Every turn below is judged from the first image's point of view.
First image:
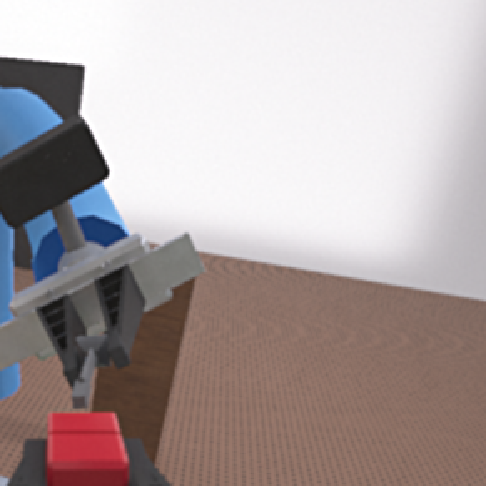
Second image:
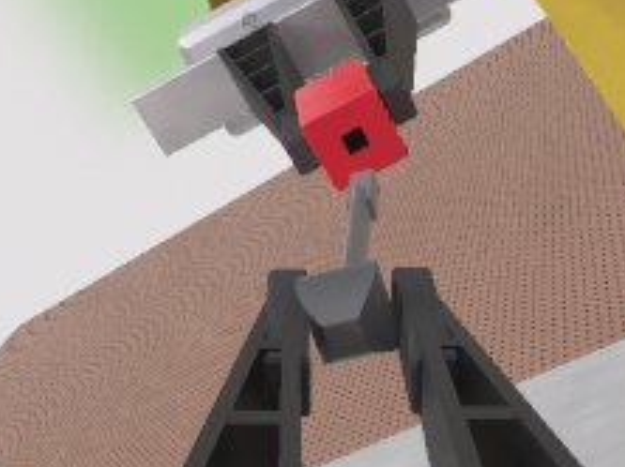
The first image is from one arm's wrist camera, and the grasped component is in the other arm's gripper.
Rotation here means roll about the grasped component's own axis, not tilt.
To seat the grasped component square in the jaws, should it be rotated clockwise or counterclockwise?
Counterclockwise
